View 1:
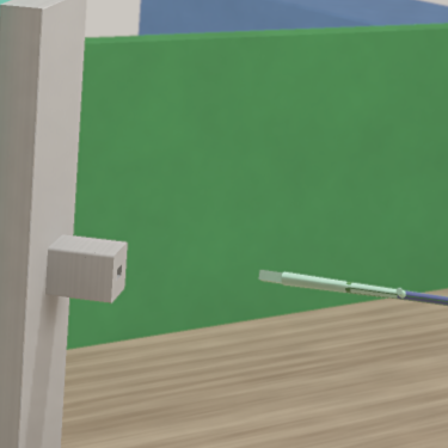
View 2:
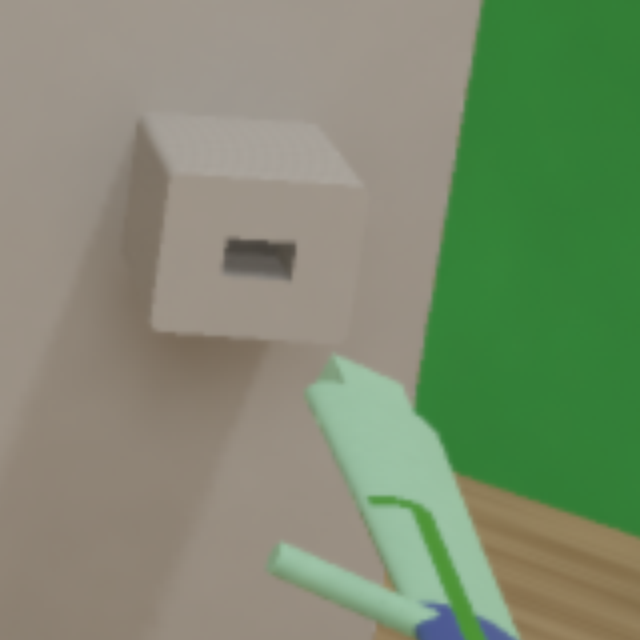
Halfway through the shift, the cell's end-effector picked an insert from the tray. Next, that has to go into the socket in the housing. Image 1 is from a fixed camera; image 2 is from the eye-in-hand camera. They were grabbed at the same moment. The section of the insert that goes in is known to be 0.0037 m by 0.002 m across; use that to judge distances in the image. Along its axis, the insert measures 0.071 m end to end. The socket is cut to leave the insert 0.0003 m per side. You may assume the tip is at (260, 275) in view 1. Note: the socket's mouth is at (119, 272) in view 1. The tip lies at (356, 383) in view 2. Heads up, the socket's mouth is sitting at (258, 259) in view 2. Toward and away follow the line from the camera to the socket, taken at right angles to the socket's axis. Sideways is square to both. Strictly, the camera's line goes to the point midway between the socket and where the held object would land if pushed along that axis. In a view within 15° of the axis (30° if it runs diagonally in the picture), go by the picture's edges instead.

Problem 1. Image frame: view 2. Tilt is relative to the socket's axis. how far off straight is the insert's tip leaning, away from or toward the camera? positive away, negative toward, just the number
+2°
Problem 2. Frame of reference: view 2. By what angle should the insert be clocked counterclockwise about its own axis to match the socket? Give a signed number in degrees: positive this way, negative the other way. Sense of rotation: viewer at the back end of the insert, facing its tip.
20
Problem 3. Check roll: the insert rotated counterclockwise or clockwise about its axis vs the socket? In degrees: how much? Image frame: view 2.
20 deg clockwise
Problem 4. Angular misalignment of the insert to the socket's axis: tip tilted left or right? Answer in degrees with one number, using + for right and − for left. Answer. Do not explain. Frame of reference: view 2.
3
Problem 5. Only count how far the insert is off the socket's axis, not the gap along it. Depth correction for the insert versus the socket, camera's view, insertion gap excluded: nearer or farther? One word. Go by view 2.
farther
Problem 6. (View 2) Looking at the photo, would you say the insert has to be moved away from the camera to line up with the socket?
Yes
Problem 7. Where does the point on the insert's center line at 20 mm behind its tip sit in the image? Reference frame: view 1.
(357, 288)
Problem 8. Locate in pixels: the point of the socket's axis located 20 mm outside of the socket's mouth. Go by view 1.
(213, 283)
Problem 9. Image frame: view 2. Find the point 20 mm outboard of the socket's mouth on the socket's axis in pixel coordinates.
(325, 376)
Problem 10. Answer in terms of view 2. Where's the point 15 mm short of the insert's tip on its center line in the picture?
(408, 502)
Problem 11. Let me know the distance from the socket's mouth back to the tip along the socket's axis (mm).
29.9
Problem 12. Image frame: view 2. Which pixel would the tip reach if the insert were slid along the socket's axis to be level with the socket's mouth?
(250, 207)
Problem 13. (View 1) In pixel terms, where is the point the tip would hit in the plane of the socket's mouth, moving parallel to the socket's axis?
(119, 258)
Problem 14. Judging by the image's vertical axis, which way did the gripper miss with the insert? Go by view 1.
Up
